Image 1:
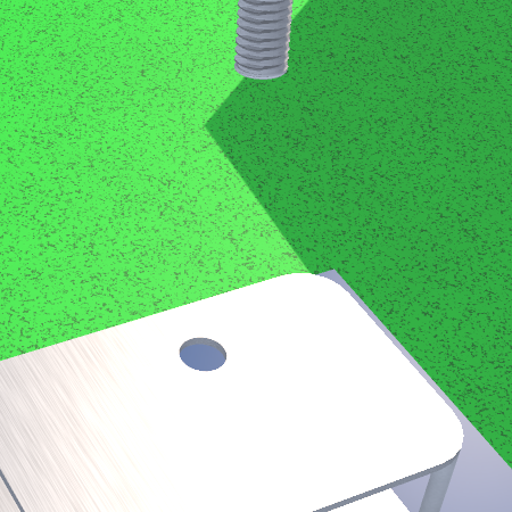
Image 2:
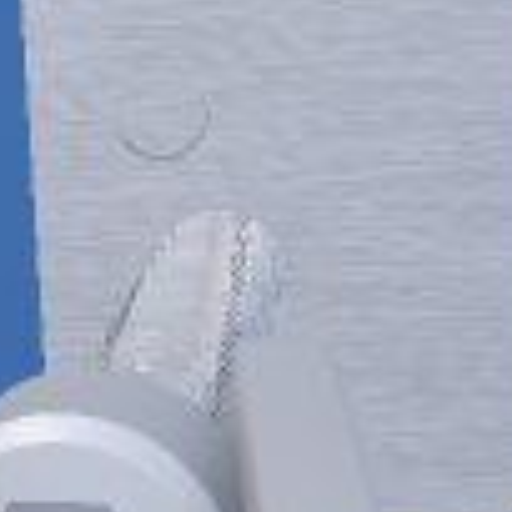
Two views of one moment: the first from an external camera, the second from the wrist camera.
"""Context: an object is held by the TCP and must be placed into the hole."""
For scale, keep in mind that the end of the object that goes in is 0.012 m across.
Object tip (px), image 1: (260, 69)
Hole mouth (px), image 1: (202, 354)
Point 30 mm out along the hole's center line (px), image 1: (216, 267)
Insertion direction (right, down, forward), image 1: [-0.05, 0.74, 0.67]
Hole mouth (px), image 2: (162, 116)
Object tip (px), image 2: (222, 271)
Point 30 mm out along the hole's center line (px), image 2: (172, 163)
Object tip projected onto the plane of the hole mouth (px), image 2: (174, 97)
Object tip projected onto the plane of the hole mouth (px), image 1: (214, 355)
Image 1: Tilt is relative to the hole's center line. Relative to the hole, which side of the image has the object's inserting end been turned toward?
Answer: Right
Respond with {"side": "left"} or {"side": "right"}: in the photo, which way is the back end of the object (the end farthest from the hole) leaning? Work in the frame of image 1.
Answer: {"side": "left"}
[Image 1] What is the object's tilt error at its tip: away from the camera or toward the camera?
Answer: The tip is off by 10° toward the camera.
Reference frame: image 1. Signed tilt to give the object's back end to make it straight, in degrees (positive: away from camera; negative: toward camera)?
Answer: -10°
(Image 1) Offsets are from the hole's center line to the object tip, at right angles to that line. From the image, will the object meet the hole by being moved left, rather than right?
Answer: Yes
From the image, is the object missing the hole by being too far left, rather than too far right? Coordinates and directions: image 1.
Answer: No
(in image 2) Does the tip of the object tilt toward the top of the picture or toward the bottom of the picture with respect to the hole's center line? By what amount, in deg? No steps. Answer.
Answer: Down, 2 degrees
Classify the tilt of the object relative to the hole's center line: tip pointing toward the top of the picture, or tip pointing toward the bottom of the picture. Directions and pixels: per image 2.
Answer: Down
